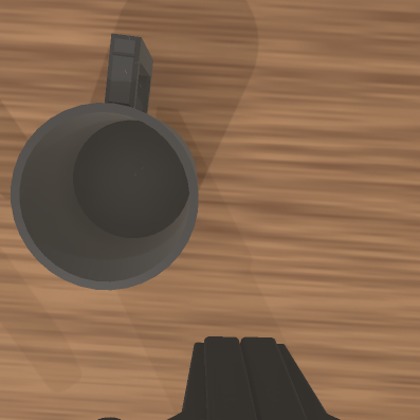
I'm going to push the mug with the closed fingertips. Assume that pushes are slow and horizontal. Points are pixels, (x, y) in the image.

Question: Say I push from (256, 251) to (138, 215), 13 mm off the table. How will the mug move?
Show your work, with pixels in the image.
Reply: In the image, it goes mostly left.
The center of mass is at (124, 173). Projected to the push's height, it's at (131, 169).
The push's line passes below the center of mass.
Pushing left, below the center of mass, turns it clockwise.
Answer: It slides, and turns clockwise by about 50° (seen from above).
